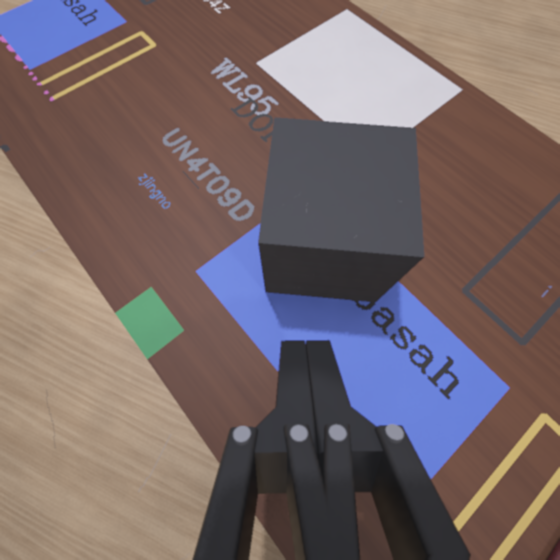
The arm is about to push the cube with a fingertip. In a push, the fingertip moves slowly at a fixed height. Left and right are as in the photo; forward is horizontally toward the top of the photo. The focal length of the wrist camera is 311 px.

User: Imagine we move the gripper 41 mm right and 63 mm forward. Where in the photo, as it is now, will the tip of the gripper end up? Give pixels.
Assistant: (389, 220)

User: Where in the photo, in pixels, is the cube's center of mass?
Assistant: (330, 220)

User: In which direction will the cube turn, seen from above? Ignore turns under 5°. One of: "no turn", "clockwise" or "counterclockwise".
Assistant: counterclockwise
